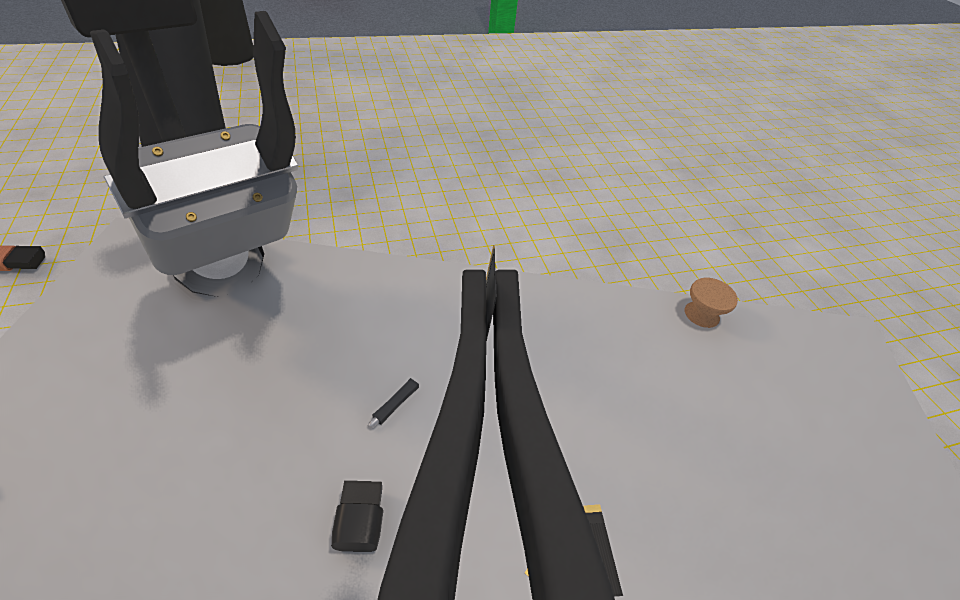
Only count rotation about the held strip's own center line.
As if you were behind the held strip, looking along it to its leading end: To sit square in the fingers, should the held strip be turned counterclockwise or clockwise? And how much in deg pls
Counterclockwise, 12°
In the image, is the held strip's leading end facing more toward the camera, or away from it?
Away
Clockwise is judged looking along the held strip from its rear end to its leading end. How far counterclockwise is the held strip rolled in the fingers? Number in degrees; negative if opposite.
-12
